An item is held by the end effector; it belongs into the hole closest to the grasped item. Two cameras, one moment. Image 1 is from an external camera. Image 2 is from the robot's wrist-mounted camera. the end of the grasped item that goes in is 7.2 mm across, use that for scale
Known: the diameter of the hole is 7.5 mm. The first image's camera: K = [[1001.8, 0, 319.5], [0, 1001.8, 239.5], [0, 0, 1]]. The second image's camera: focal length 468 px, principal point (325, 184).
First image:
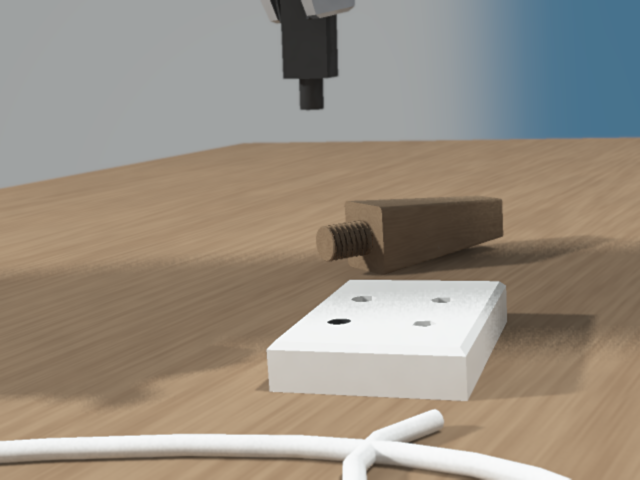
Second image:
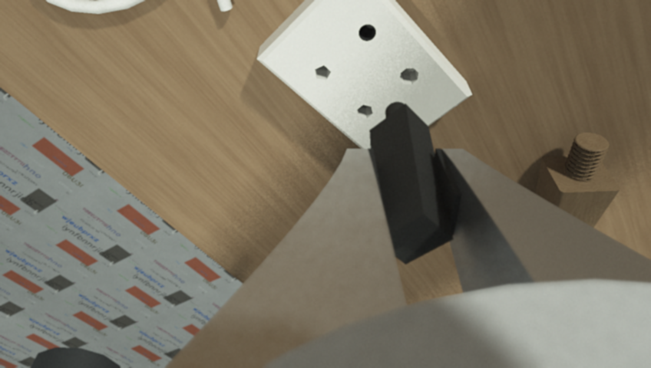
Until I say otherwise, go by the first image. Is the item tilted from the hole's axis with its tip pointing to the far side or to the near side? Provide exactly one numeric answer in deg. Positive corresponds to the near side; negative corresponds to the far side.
-1.4

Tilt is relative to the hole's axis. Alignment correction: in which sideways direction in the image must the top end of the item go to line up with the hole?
Left

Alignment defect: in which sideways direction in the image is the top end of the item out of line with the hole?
Right

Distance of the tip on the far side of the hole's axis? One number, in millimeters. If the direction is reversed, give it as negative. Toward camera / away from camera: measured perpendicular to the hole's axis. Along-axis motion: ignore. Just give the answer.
3.0

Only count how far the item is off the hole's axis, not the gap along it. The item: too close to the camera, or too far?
Too far

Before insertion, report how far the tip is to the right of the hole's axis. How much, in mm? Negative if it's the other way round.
-4.2

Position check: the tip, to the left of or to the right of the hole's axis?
left
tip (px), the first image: (311, 109)
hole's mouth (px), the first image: (339, 321)
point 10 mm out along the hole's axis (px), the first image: (337, 289)
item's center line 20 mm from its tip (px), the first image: (309, 40)
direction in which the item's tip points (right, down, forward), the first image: [0.03, 0.98, 0.20]
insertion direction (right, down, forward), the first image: [0.06, 0.98, 0.18]
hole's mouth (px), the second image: (367, 32)
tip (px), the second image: (396, 111)
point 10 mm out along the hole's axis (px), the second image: (368, 43)
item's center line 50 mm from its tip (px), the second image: (413, 231)
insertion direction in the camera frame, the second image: [0.00, -0.66, 0.75]
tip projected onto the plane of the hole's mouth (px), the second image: (378, 27)
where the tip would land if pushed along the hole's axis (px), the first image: (325, 319)

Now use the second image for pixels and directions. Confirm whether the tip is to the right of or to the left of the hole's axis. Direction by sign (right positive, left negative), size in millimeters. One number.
5.0

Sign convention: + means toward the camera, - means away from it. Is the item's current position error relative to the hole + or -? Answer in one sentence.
The error is +.

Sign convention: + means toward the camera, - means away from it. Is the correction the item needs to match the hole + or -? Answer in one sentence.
The correction is -.
